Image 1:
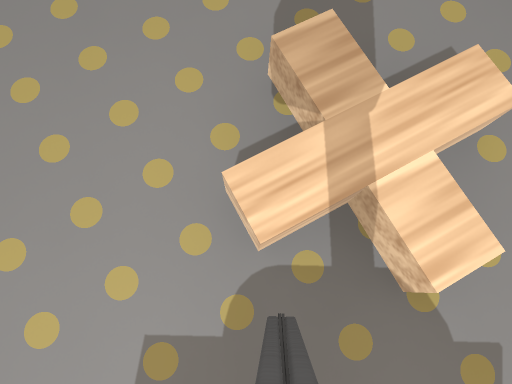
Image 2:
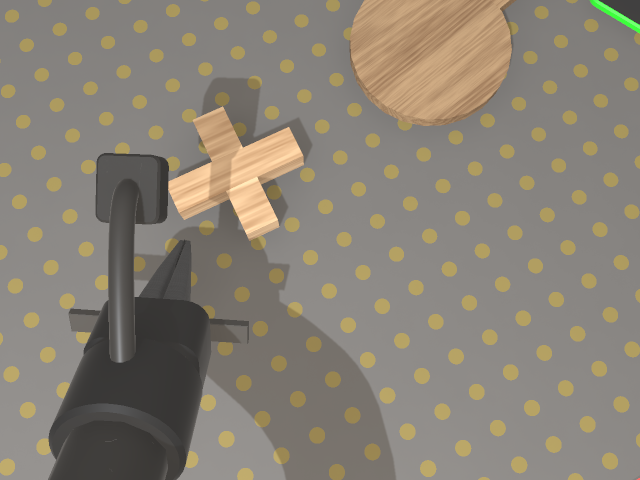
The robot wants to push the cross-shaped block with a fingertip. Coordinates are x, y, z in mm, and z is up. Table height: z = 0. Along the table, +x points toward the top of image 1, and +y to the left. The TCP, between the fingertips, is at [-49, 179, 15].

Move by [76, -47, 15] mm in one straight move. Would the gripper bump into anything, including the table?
Yes.
